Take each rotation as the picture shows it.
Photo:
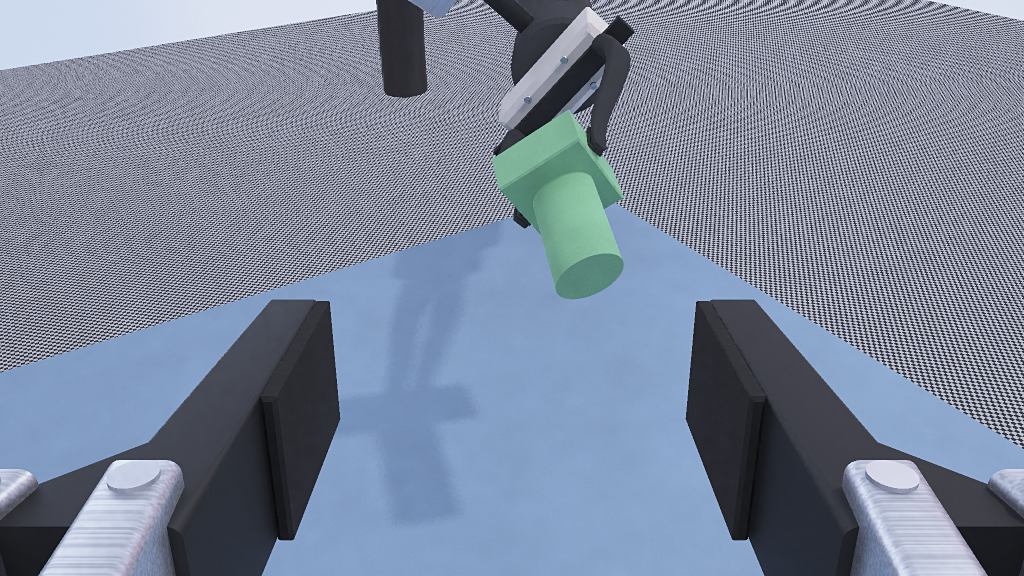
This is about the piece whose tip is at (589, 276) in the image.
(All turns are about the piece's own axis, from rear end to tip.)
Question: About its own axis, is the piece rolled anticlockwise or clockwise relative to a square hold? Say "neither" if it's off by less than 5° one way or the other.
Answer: clockwise
